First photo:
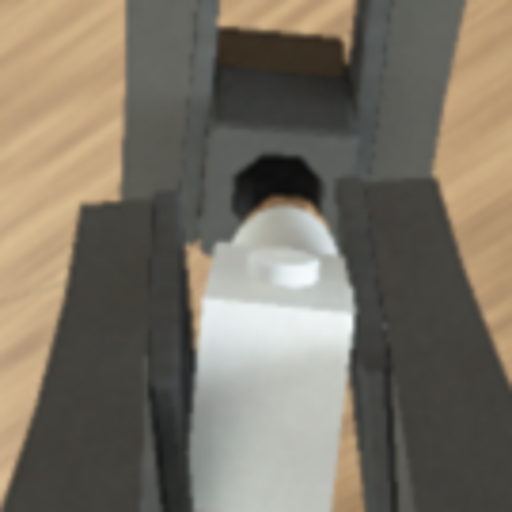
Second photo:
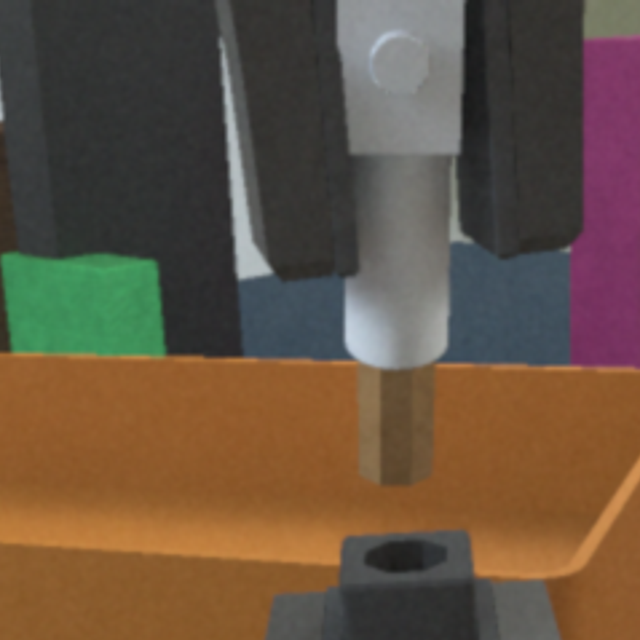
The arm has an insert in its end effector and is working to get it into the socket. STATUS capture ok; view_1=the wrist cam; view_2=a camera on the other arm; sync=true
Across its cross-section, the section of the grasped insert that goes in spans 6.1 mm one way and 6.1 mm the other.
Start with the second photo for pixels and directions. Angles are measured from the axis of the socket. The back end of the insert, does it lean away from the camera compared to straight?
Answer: No

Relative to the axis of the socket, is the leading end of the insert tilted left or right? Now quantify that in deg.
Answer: 3.3° left

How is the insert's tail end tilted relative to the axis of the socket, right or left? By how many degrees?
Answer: 3.3° right

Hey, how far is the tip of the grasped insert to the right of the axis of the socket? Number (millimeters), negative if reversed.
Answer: 0

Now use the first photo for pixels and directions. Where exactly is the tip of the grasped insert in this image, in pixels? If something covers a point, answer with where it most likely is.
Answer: [285, 237]

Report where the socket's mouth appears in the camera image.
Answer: [277, 196]

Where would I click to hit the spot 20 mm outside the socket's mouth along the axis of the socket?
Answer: [282, 306]

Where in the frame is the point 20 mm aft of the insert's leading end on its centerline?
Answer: [277, 311]

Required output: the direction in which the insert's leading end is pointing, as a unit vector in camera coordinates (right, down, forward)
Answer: [0.05, -0.27, 0.96]

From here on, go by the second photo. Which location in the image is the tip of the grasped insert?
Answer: [395, 468]

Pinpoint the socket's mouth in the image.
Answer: [405, 555]

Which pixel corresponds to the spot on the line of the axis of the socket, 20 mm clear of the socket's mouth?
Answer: [392, 324]

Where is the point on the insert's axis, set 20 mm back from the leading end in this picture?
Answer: [397, 236]

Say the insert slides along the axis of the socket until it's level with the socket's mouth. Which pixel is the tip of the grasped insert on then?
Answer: [400, 556]

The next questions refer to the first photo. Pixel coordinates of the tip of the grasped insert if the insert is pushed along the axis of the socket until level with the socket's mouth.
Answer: [283, 197]
